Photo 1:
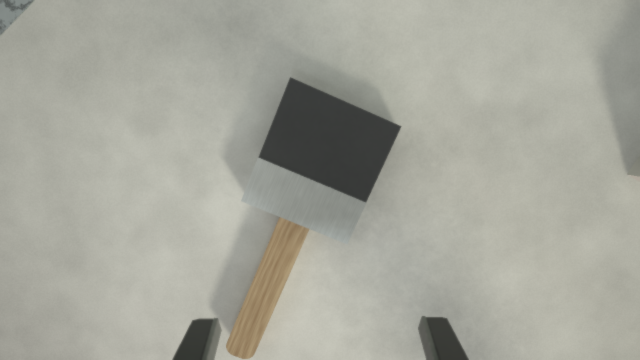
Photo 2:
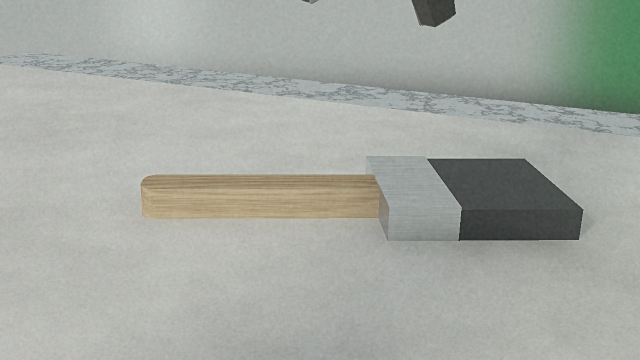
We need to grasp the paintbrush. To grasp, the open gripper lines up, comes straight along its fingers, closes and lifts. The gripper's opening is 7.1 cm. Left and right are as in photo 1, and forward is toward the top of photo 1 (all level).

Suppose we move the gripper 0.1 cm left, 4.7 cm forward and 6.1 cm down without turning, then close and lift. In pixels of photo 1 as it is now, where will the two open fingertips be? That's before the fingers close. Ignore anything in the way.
[248, 169] and [385, 168]

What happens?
The fingers miss it, and close on air.

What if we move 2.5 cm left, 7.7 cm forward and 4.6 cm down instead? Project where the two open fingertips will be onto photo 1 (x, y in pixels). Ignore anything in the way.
[185, 106] and [342, 106]
